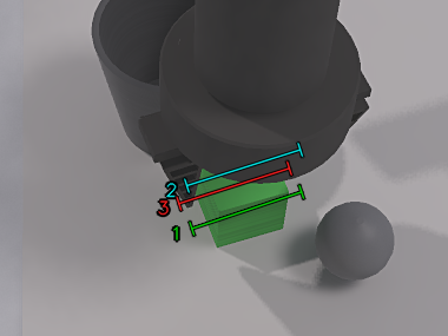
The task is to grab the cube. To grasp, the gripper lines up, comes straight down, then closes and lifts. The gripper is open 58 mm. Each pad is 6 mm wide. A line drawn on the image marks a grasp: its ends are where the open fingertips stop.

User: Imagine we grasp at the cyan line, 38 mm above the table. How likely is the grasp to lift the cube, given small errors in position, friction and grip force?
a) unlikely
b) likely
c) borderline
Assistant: a
